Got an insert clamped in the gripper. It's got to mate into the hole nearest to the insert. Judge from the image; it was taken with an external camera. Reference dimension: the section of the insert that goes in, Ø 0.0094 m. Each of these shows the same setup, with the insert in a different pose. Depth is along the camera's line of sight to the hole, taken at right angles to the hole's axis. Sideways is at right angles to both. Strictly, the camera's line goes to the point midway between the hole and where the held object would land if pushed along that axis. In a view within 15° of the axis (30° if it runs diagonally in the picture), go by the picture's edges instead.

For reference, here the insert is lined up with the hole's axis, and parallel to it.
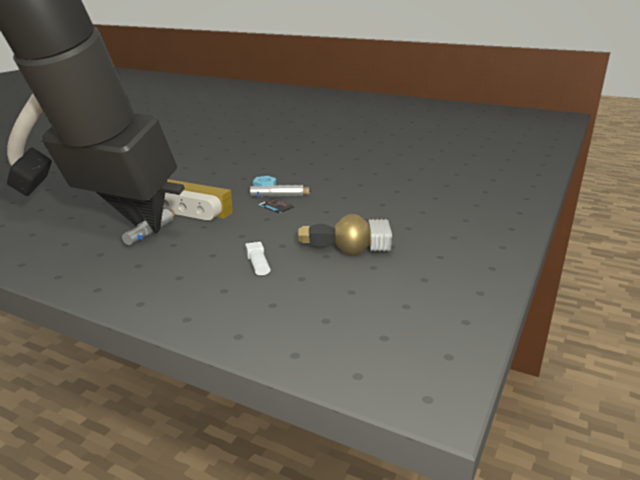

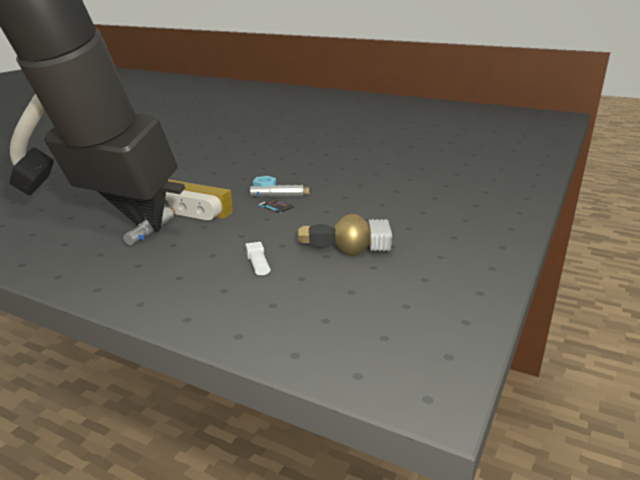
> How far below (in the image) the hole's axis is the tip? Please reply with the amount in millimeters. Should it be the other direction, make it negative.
-2.0
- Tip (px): [172, 210]
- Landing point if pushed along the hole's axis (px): [179, 206]

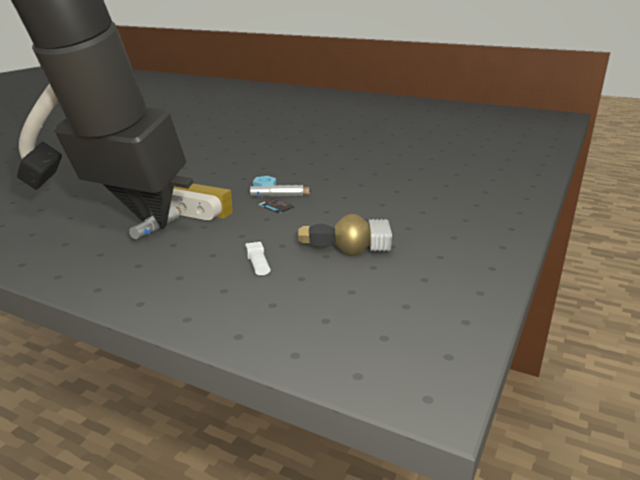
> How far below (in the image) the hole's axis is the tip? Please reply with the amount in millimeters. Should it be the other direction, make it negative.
1.1
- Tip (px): [178, 210]
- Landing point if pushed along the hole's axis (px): [183, 207]

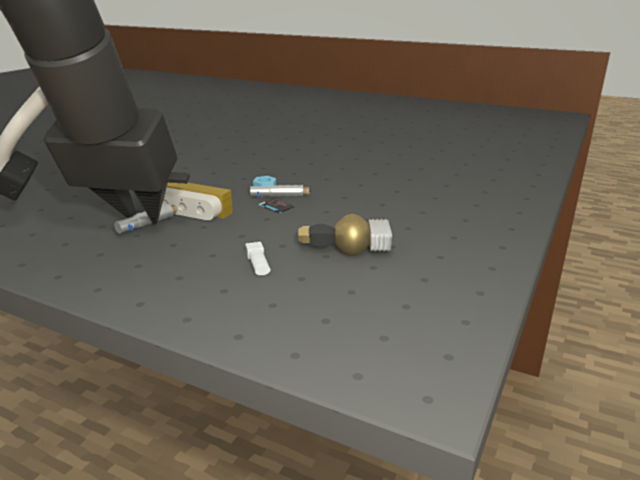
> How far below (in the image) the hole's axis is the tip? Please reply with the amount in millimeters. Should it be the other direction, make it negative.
-2.6
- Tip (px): [174, 208]
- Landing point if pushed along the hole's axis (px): [178, 206]

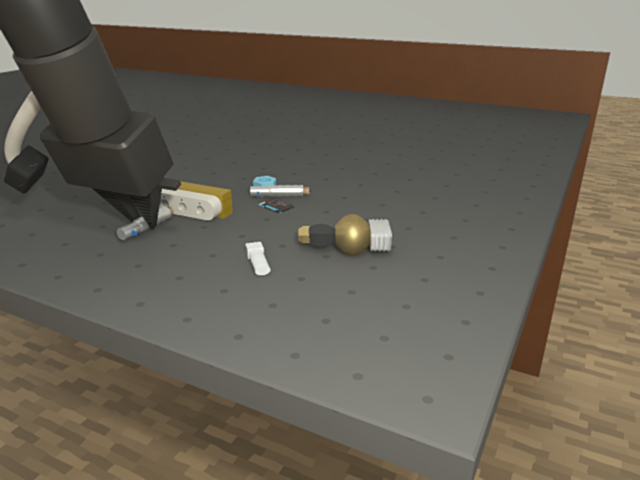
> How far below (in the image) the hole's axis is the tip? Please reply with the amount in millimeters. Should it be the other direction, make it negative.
-3.3
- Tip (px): [170, 210]
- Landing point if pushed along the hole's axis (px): [177, 206]
